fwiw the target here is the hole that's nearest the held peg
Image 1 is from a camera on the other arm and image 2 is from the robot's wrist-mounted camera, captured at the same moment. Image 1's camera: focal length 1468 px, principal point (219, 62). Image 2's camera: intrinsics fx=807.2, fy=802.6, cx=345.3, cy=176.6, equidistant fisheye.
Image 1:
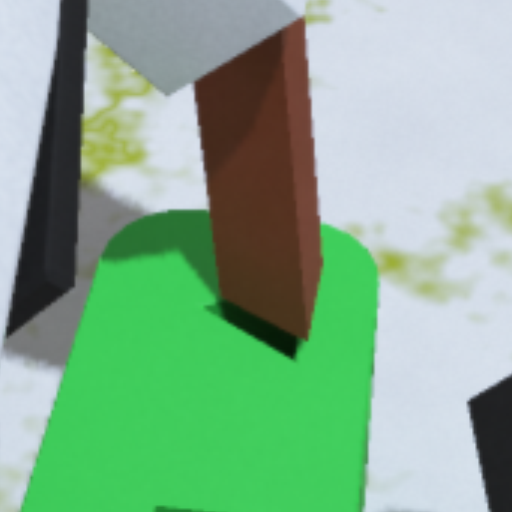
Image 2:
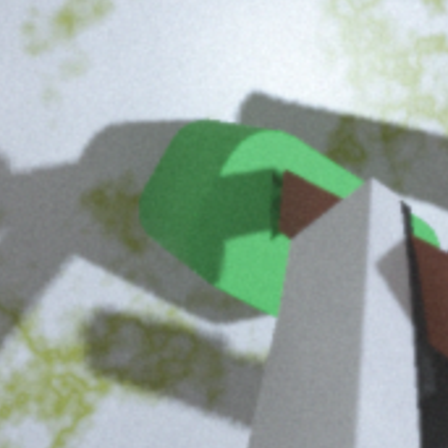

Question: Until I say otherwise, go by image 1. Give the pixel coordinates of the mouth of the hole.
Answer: (267, 311)

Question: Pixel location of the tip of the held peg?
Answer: (284, 304)

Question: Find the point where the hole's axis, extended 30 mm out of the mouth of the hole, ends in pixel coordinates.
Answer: (268, 135)

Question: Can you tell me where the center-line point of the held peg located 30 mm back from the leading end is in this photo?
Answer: (266, 118)

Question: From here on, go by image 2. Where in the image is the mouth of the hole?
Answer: (289, 206)

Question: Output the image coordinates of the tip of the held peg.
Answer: (297, 199)

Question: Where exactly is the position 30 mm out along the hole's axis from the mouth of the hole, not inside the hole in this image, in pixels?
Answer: (351, 229)

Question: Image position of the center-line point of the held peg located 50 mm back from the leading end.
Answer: (395, 257)

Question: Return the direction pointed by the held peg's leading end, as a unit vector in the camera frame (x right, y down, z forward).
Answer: [-0.39, -0.18, 0.90]

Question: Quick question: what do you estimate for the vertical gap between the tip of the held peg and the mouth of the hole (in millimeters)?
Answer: 1.7 mm

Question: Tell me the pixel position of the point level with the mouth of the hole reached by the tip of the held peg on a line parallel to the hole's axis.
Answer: (294, 198)

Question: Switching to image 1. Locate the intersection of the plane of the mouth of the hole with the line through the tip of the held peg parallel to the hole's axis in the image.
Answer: (284, 314)

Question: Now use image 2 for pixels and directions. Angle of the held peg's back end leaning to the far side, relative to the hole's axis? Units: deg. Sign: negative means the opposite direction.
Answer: -3

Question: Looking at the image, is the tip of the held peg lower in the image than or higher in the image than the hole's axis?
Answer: higher

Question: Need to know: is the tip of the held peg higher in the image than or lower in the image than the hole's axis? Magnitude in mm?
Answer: higher, 2.1 mm

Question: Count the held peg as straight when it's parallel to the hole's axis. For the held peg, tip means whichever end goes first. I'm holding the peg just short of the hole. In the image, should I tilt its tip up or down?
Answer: Down

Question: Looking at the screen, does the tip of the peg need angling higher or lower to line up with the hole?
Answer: Lower
